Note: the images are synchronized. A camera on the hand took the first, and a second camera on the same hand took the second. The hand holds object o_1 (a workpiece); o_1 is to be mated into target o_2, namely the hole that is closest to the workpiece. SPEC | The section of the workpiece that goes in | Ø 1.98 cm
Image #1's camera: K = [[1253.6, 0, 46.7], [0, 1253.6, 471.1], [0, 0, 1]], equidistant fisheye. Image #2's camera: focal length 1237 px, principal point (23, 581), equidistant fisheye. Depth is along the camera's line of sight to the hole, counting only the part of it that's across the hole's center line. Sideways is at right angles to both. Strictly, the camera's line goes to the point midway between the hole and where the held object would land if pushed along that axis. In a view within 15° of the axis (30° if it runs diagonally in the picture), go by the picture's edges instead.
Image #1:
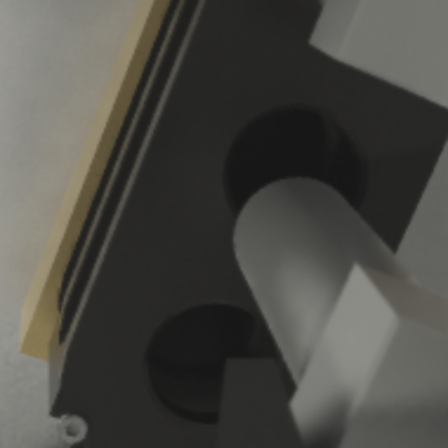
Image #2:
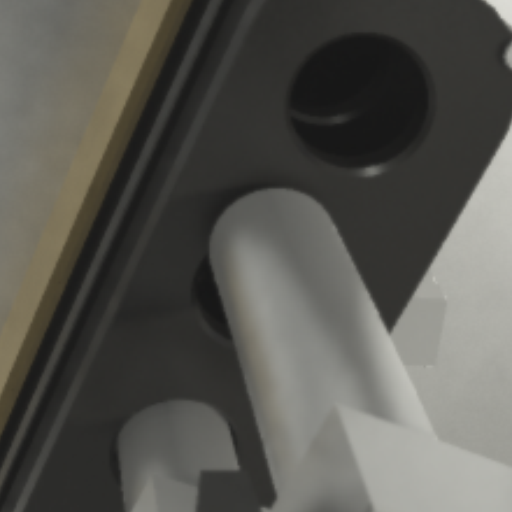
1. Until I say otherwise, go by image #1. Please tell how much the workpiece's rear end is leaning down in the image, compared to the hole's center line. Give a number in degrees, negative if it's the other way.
0

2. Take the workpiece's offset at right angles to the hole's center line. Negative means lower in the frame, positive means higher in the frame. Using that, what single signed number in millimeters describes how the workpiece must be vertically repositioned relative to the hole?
+9.3 mm

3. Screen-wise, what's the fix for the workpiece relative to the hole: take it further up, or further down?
Take it further up on the screen.

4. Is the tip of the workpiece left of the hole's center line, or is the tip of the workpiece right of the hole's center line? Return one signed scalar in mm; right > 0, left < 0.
0.0
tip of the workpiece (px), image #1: (296, 238)
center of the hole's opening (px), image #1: (296, 176)
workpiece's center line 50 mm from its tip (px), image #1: (372, 352)
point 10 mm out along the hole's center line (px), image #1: (309, 191)
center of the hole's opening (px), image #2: (263, 291)
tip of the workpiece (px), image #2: (273, 247)
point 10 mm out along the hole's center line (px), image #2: (274, 323)
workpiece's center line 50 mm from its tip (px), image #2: (345, 435)
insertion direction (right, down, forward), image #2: [-0.01, -0.67, 0.74]
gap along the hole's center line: 2.8 mm
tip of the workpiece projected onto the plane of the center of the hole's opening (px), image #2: (270, 239)
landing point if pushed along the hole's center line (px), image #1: (292, 233)

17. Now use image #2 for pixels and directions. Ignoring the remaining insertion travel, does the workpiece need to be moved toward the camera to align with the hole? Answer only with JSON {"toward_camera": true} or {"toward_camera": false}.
{"toward_camera": false}

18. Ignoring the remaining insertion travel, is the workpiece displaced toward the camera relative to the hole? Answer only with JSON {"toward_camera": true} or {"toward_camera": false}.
{"toward_camera": true}
